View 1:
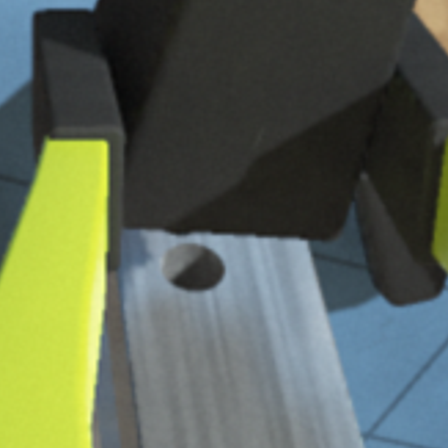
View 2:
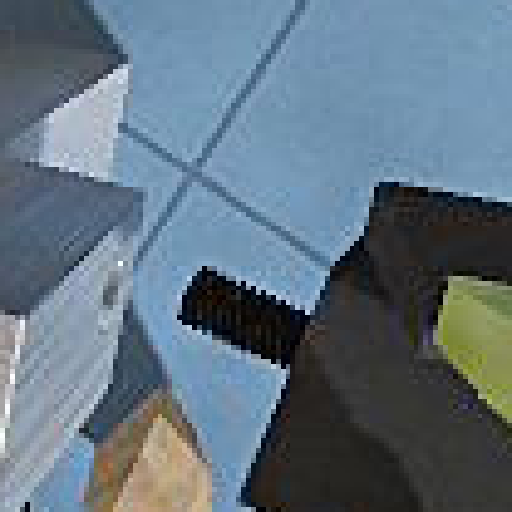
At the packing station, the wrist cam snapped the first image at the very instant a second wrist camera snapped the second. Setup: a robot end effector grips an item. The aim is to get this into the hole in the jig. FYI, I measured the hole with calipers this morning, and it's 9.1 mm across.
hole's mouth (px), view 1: [192, 267]
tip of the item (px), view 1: [175, 214]
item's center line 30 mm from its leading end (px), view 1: [230, 63]
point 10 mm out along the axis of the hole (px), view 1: [198, 216]
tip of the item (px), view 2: [191, 293]
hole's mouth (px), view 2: [109, 297]
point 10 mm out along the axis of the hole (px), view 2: [187, 318]
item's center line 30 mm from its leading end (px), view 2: [421, 398]
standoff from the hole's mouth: 10 mm
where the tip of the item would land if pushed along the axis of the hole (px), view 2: [115, 272]
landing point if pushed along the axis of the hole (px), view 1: [170, 262]
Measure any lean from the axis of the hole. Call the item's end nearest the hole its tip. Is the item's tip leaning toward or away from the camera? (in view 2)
It's leaning away from the camera.
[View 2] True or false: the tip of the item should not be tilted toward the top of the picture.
True
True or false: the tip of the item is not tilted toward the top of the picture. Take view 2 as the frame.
False
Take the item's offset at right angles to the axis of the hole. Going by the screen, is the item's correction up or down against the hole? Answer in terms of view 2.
The correction is down on the screen.
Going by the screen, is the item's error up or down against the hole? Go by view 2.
The error is up on the screen.
